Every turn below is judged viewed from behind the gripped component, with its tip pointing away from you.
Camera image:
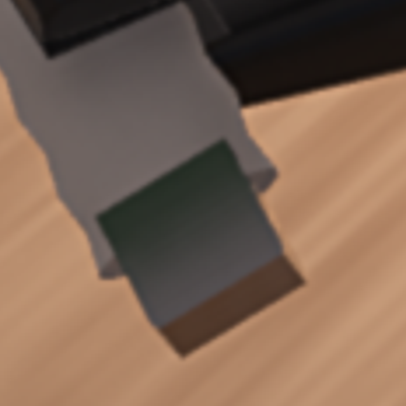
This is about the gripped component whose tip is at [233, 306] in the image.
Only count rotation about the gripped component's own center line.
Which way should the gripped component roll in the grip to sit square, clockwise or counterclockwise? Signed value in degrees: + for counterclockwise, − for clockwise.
19
